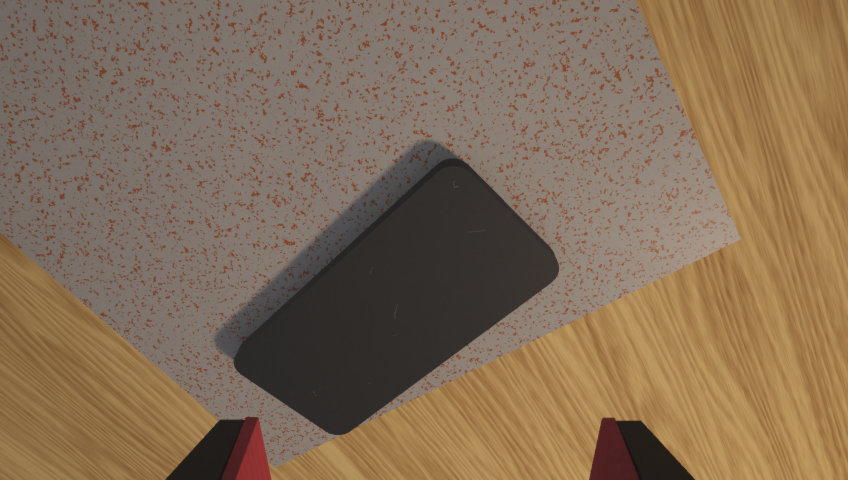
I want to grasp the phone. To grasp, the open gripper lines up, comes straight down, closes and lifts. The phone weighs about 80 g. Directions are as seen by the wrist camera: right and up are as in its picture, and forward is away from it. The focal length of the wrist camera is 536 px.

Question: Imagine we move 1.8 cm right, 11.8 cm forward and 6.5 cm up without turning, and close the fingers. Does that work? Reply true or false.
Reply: false
